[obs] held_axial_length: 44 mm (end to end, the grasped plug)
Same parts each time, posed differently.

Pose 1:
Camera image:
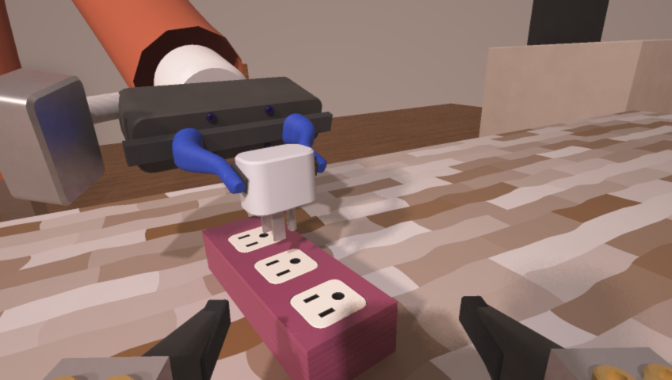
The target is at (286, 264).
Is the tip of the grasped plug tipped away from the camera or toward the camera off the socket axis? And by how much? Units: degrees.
0 degrees

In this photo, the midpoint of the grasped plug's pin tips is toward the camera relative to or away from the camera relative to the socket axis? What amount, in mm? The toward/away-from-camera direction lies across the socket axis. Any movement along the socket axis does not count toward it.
0 mm

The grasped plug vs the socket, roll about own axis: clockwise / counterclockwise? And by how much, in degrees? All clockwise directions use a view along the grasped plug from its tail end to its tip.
0 degrees

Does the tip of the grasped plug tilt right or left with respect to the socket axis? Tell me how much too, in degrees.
0 degrees
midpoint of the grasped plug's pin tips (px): (282, 232)
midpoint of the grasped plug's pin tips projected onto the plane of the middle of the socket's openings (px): (286, 264)
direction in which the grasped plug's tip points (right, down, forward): [0.04, 0.93, 0.36]

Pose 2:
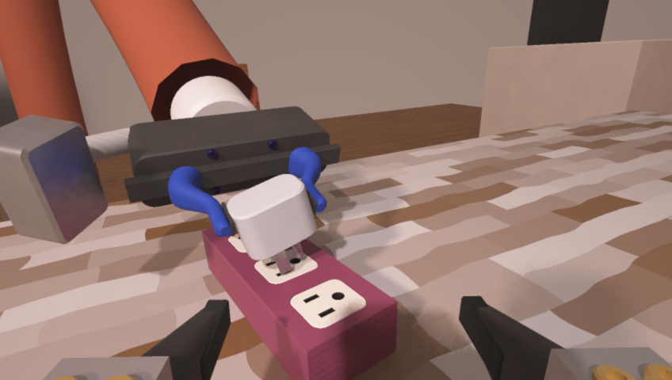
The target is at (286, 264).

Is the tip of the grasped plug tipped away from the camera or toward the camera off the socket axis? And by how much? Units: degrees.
10 degrees away

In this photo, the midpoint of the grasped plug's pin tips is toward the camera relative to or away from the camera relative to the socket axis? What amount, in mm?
4 mm toward

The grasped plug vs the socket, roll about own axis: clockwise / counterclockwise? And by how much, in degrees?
7 degrees clockwise

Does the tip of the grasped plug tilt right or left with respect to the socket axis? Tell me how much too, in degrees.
12 degrees right
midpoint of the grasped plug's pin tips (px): (290, 260)
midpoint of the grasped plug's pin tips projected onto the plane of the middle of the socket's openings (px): (290, 267)
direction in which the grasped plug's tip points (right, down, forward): [0.21, 0.82, 0.53]

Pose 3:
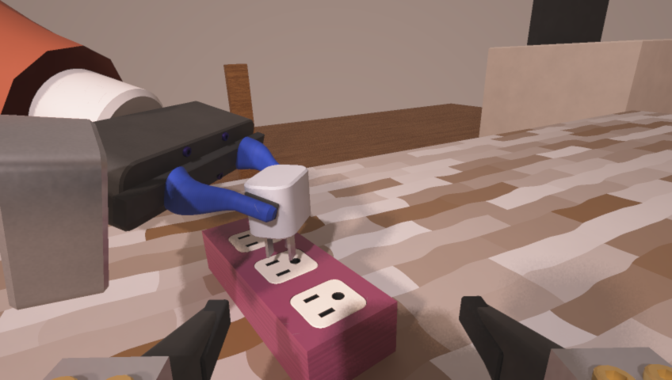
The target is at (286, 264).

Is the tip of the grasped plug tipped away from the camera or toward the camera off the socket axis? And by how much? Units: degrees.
0 degrees

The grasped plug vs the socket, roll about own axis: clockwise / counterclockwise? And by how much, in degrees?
39 degrees counterclockwise

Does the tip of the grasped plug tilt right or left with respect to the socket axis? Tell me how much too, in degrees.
0 degrees
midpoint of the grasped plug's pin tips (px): (285, 251)
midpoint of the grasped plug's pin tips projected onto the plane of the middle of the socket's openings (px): (286, 264)
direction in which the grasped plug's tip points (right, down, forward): [0.04, 0.93, 0.36]

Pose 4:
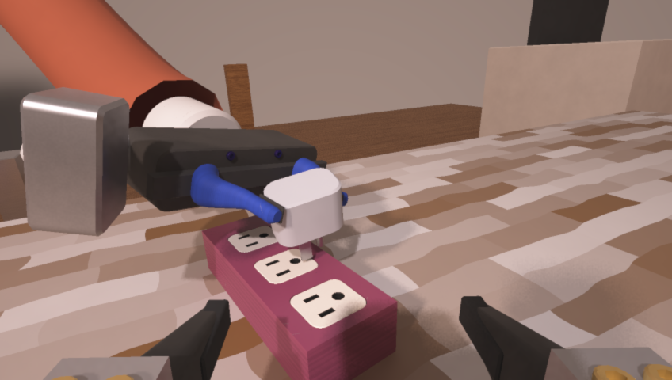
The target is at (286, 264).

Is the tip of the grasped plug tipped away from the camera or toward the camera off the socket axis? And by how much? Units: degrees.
16 degrees away

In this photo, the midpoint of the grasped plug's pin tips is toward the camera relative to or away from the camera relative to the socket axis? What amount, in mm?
6 mm away

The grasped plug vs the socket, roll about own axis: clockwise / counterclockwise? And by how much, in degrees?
12 degrees clockwise

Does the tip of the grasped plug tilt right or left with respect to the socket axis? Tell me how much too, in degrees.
4 degrees right
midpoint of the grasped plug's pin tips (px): (311, 248)
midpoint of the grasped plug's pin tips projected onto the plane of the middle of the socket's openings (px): (311, 256)
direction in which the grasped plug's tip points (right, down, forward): [0.07, 0.79, 0.61]

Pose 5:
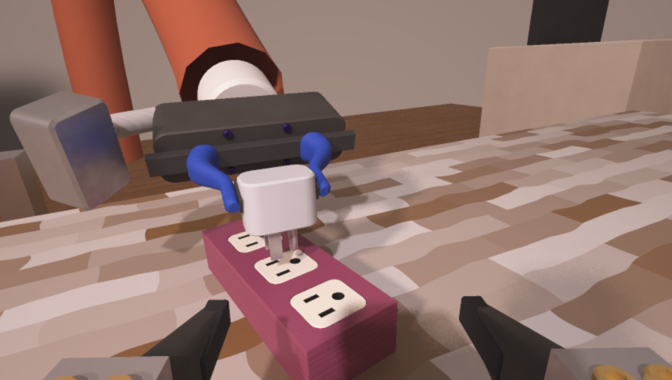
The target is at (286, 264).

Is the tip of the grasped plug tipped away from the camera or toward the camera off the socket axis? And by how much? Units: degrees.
0 degrees

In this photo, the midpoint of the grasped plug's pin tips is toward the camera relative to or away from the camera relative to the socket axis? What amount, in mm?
2 mm toward

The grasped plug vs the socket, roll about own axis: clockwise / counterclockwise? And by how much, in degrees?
14 degrees clockwise

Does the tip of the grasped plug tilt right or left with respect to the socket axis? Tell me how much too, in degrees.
0 degrees
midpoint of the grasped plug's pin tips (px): (283, 251)
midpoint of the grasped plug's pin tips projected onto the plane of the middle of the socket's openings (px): (285, 266)
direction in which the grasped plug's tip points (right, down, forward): [0.04, 0.93, 0.36]

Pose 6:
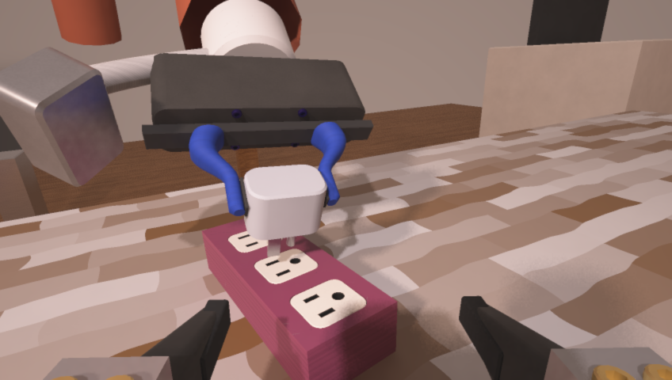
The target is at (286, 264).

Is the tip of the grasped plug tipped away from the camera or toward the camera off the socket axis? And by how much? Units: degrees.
18 degrees away

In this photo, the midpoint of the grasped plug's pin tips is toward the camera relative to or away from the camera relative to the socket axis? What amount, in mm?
0 mm

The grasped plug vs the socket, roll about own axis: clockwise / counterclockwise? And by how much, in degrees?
15 degrees clockwise

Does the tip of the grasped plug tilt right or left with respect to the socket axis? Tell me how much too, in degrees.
8 degrees left
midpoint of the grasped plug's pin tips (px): (280, 245)
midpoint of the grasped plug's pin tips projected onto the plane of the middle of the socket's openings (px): (282, 265)
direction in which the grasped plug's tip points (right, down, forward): [-0.15, 0.78, 0.60]

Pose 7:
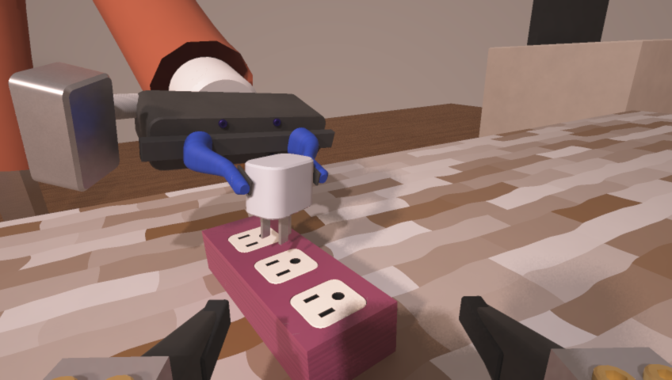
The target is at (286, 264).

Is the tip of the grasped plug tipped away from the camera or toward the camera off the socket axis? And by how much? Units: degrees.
3 degrees toward

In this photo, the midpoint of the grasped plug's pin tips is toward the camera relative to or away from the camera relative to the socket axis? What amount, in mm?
9 mm away

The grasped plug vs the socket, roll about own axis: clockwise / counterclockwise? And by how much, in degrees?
23 degrees counterclockwise

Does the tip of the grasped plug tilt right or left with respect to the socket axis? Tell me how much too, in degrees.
5 degrees left
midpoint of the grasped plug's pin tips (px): (280, 236)
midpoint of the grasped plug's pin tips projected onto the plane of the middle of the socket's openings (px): (282, 256)
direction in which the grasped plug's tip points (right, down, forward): [-0.04, 0.95, 0.30]

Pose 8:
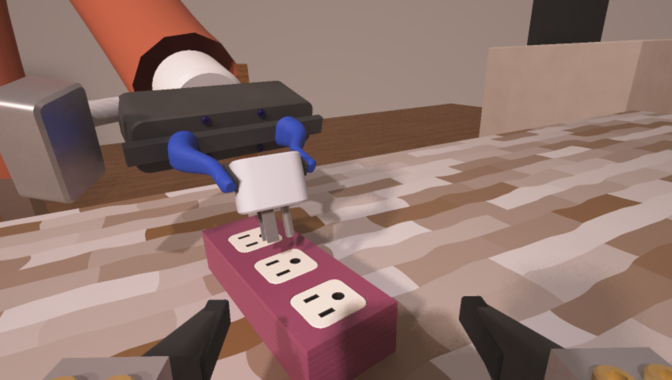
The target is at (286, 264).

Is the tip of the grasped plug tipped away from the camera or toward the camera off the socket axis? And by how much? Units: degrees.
20 degrees toward

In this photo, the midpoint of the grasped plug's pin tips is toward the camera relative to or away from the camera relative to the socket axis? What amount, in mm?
0 mm

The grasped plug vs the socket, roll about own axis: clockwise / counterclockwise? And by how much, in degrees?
11 degrees clockwise

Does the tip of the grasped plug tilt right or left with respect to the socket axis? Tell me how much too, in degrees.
6 degrees right
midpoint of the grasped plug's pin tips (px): (280, 238)
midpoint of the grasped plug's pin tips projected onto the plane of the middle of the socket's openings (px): (282, 265)
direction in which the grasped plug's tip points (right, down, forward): [0.19, 0.98, 0.04]
